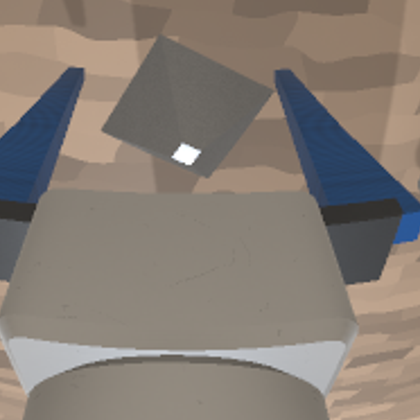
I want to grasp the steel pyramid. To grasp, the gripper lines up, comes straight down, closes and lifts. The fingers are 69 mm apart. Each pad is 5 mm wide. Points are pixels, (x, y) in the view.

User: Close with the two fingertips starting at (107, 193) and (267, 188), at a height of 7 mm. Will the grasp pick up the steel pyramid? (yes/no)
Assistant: no
